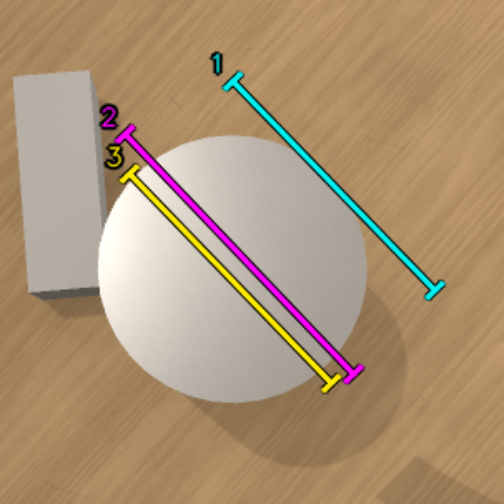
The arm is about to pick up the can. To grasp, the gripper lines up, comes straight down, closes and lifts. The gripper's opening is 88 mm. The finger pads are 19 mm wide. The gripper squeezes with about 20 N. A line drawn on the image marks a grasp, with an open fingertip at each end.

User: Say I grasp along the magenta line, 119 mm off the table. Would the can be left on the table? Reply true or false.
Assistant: true
